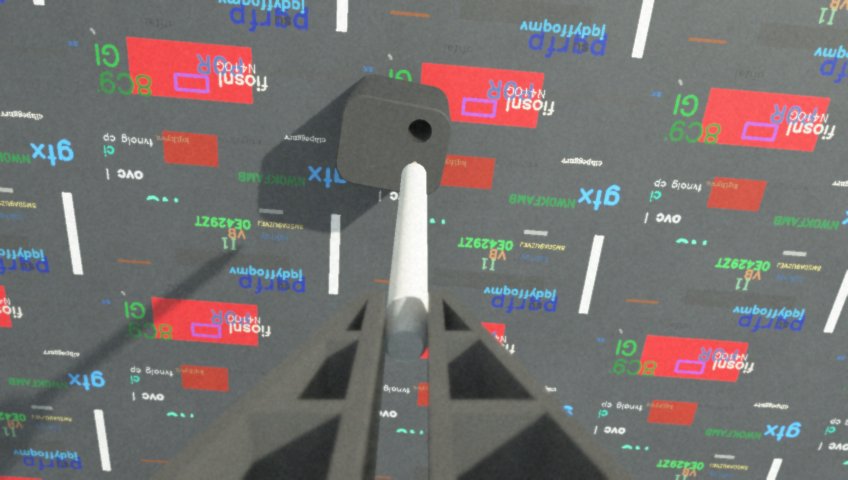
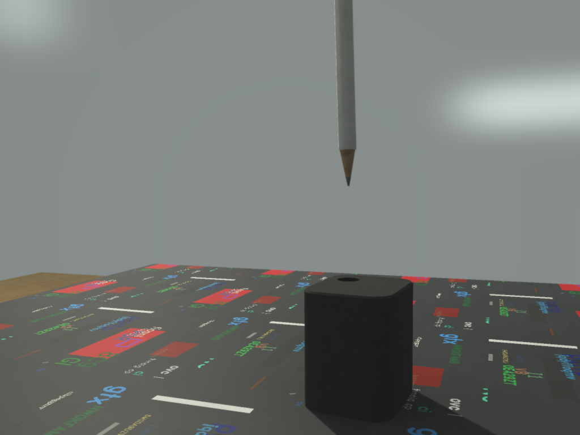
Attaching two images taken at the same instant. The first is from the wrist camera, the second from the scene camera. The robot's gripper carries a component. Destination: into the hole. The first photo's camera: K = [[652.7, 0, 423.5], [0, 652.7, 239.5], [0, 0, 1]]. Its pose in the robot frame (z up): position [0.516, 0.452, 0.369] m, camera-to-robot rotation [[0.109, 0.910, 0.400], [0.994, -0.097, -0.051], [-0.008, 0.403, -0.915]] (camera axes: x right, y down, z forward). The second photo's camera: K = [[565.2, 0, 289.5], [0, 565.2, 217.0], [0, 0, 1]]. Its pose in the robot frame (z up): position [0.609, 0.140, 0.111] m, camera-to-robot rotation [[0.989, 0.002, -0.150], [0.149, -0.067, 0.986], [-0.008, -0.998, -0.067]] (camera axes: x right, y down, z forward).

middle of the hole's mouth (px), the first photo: (419, 131)
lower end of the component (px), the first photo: (414, 162)
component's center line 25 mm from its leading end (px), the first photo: (413, 179)
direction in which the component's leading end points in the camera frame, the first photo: [0.00, -0.38, 0.93]
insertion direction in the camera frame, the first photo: [0.01, -0.40, 0.92]
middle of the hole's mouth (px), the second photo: (348, 279)
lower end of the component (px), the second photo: (348, 185)
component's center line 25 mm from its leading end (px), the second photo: (347, 137)
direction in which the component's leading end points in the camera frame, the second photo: [0.03, 1.00, 0.05]
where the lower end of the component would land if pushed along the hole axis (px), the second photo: (348, 280)
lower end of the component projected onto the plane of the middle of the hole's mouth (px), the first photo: (416, 132)
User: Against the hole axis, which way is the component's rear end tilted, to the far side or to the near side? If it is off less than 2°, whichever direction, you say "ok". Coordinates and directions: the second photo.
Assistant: ok
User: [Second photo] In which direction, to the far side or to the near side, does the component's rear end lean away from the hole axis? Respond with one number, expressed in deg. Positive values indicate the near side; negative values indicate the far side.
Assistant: -1
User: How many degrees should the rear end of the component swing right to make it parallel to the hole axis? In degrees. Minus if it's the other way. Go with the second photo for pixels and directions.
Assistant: +1
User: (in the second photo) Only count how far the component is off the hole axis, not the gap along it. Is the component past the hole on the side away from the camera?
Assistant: No
